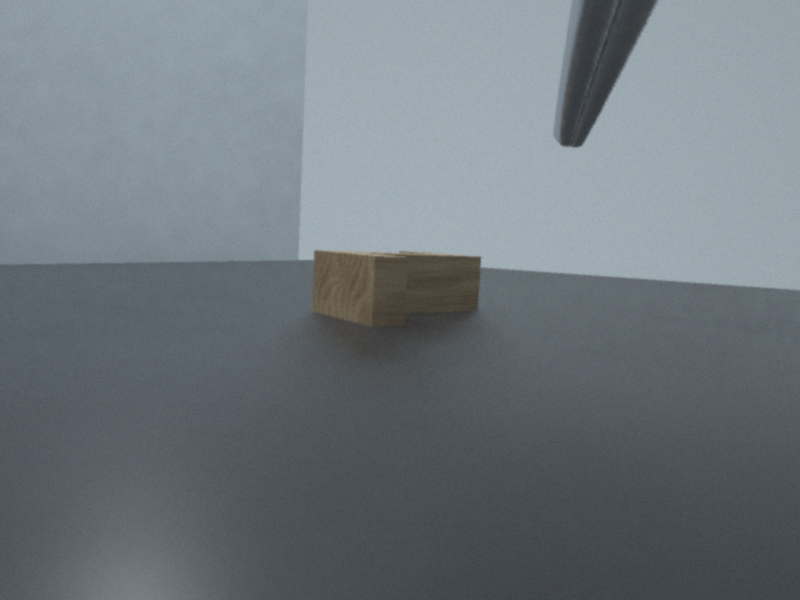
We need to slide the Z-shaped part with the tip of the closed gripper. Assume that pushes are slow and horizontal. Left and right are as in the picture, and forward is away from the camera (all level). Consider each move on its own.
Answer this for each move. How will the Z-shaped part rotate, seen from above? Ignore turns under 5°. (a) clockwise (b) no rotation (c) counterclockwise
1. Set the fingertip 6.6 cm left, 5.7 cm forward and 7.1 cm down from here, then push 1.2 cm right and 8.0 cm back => a
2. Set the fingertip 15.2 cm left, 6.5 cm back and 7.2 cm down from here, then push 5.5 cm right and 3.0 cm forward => b
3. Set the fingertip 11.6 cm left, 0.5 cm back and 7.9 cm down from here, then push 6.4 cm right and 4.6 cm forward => a
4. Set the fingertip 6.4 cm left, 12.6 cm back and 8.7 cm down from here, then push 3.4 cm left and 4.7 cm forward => a
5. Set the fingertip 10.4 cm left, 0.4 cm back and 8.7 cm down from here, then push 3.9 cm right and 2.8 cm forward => a
